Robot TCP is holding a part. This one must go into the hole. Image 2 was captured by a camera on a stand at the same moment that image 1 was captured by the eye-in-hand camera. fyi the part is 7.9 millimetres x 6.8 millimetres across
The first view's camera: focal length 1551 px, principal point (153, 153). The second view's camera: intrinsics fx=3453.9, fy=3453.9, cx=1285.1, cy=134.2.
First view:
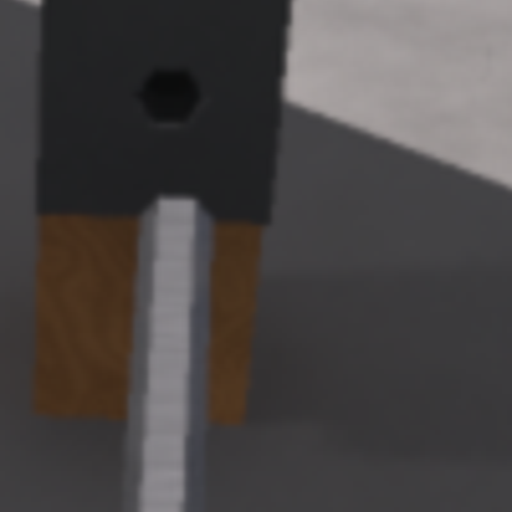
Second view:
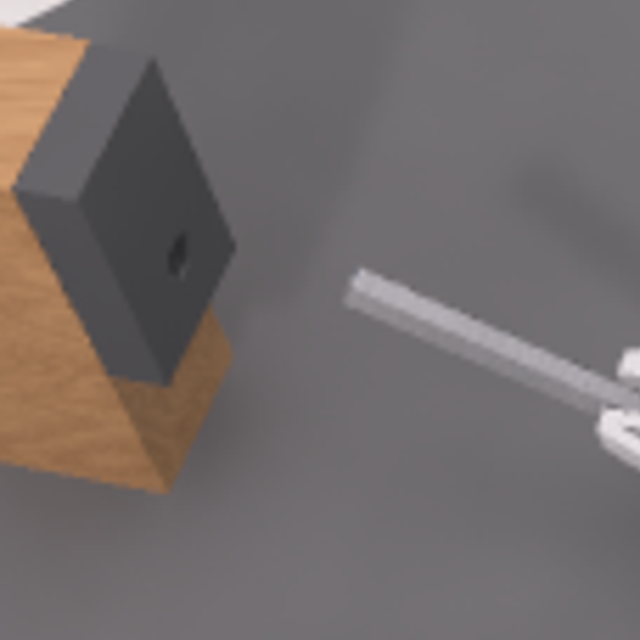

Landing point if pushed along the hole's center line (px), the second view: (180, 252)
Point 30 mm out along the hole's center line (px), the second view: (338, 285)
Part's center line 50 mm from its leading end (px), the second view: (608, 399)
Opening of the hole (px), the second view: (180, 256)
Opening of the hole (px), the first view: (170, 98)
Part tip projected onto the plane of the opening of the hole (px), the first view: (173, 95)
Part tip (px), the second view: (349, 283)
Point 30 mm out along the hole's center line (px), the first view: (172, 209)
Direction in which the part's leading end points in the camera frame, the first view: [0.05, -0.79, 0.62]
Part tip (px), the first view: (176, 213)
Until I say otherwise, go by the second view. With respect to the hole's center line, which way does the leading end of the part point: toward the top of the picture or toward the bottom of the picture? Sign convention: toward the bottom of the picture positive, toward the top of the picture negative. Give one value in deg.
-14
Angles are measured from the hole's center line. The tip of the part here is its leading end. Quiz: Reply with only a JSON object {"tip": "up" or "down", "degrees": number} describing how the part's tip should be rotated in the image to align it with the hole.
{"tip": "down", "degrees": 14}
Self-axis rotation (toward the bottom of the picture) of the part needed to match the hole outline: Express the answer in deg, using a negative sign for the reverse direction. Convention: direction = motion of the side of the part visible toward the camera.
-3
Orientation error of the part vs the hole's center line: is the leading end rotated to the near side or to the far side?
Near side
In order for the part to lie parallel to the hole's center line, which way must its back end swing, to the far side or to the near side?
Near side
